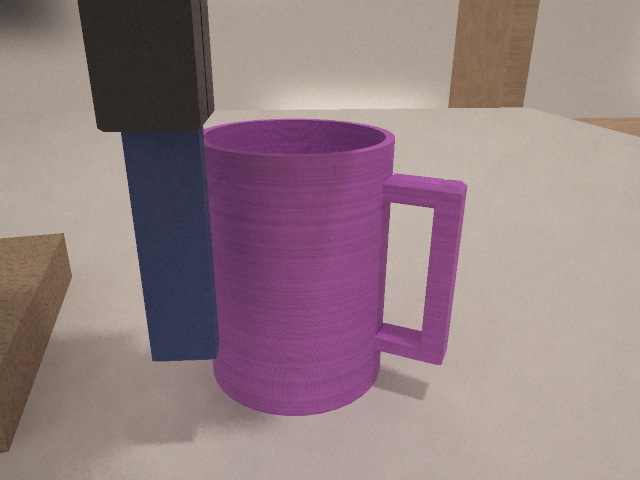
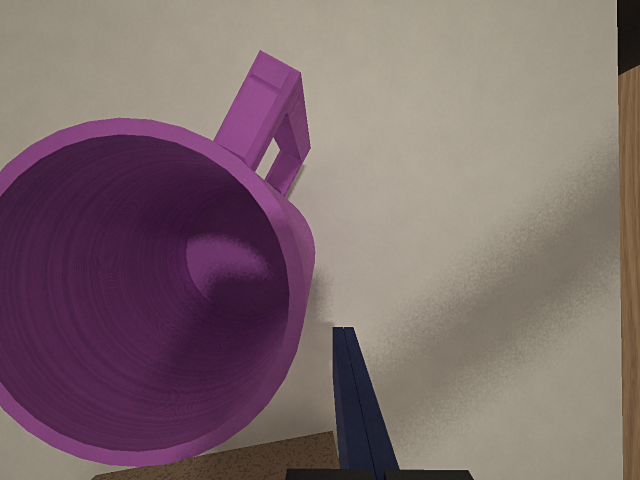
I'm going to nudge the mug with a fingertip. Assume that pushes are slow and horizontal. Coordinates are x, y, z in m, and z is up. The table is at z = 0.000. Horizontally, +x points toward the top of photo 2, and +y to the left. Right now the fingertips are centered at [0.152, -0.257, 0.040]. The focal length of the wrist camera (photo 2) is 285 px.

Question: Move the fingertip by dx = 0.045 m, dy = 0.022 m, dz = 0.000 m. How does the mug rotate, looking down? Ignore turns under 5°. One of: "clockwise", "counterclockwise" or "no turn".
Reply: counterclockwise
